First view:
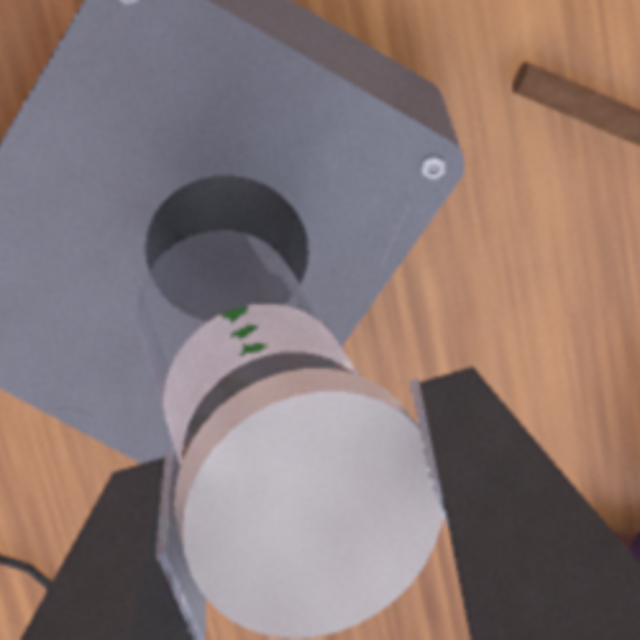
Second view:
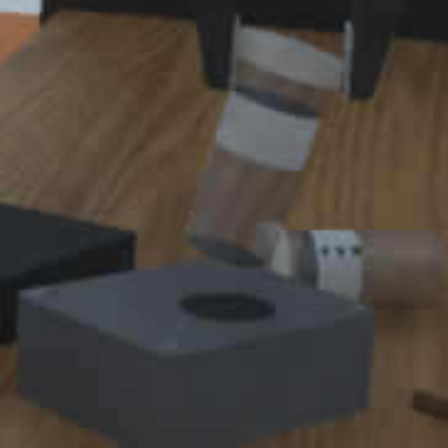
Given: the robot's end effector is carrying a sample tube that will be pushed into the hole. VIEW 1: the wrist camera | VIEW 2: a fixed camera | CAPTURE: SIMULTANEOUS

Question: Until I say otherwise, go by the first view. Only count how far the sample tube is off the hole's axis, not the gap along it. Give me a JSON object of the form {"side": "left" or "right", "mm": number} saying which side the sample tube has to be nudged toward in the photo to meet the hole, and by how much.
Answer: {"side": "right", "mm": 1}
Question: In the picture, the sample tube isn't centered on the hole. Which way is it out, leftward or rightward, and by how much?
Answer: Leftward, 1 mm
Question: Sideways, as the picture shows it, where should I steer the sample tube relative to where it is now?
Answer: Further right
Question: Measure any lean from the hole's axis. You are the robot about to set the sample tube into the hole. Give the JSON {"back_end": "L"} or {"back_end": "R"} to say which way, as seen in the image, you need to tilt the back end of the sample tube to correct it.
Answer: {"back_end": "L"}
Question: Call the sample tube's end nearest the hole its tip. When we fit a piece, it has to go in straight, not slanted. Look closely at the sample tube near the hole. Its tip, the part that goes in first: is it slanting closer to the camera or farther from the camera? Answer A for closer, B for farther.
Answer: B
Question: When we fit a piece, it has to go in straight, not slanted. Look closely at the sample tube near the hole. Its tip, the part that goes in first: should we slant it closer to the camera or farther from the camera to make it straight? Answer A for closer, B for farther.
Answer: A
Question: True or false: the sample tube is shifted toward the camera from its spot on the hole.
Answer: False
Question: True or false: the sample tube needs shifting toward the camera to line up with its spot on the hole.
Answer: True
